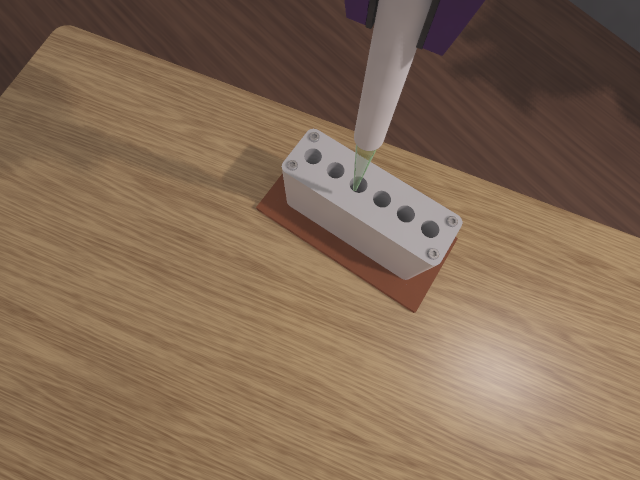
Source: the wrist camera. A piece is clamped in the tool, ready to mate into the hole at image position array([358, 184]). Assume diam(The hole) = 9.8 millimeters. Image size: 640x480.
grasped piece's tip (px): (354, 189)
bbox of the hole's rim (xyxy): [349, 176, 367, 192]
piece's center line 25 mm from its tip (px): (360, 166)
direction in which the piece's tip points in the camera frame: [0.00, 0.23, 0.97]
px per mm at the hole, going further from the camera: 1.7
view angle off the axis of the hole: 26 deg
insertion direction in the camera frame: [-0.04, 0.26, 0.96]
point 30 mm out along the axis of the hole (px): (368, 156)
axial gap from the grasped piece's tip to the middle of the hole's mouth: 13.5 mm
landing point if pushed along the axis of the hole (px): (351, 199)
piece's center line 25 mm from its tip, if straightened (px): (363, 165)

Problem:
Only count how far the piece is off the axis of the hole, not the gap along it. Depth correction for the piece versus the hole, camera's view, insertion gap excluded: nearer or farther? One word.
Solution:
farther

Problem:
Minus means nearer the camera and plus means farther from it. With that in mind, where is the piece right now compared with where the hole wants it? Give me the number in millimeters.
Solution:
-10.0 mm

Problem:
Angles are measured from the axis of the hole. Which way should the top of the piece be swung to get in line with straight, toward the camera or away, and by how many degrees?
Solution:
Away from the camera, 3°

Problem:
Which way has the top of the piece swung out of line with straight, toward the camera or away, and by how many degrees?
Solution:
Toward the camera, 3°

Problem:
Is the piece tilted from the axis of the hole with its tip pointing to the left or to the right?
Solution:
right

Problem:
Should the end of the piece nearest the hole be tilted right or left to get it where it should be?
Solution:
left
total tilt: 3 deg
